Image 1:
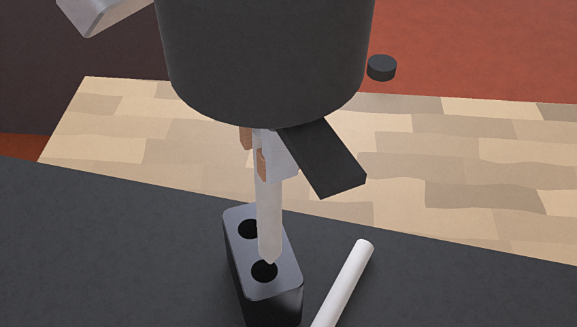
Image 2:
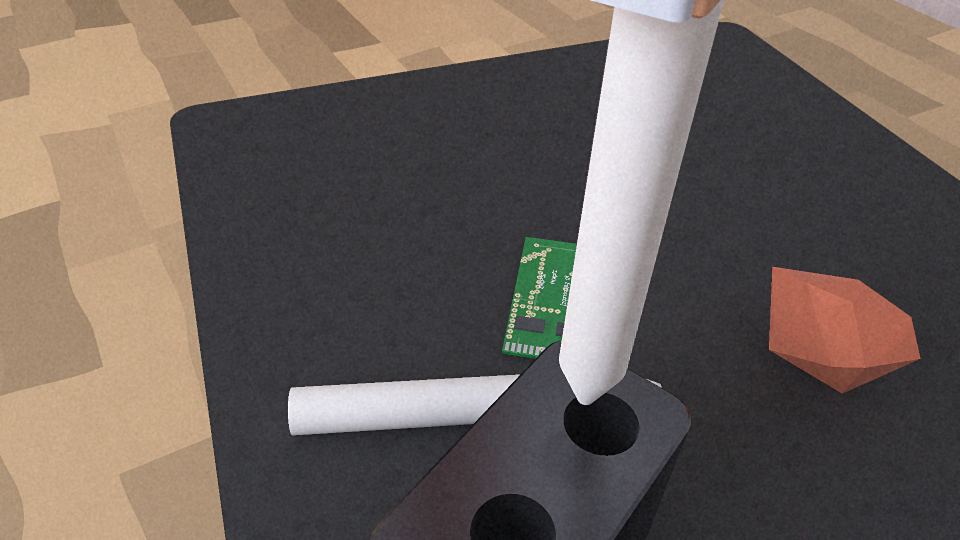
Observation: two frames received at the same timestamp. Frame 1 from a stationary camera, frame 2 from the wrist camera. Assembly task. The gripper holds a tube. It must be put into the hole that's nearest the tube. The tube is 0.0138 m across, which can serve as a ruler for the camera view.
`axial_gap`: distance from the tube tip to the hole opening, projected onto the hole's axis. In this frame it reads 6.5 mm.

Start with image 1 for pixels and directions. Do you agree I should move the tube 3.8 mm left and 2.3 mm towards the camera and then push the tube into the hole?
Yes. It's already straight, so go ahead.
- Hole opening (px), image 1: x=264, y=270
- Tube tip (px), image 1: x=270, y=261
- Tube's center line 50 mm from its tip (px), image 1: x=269, y=210
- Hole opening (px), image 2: x=601, y=422
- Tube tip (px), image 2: x=585, y=398
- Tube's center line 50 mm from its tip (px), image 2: x=622, y=219
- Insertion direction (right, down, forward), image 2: [-0.03, 0.72, 0.69]
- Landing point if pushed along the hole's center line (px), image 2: x=581, y=415
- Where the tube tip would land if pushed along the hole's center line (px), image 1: x=270, y=267
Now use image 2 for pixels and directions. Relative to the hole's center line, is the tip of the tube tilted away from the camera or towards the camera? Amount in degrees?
0°
